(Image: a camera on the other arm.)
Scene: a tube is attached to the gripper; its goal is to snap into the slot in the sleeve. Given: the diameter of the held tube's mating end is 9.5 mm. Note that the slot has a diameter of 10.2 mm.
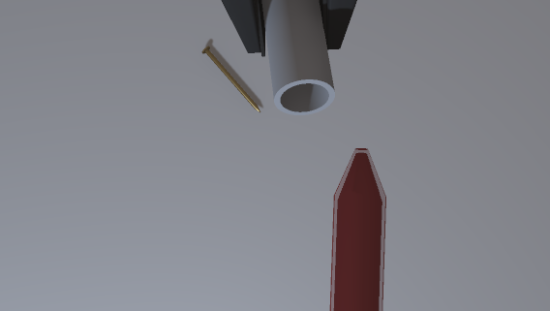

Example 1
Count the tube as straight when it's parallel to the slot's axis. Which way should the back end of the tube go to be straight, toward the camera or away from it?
Toward the camera, by 18.2°.
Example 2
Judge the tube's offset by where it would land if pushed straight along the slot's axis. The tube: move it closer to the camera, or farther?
Farther
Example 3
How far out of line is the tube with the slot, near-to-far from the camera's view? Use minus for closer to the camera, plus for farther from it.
-6.9 mm
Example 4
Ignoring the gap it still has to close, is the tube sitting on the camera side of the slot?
Yes
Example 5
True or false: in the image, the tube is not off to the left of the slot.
True
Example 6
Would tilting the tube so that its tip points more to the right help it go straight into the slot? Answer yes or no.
no
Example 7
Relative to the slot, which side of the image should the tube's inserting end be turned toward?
Left
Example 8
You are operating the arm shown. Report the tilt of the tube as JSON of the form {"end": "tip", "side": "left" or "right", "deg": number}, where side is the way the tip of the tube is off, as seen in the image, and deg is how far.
{"end": "tip", "side": "right", "deg": 11.4}
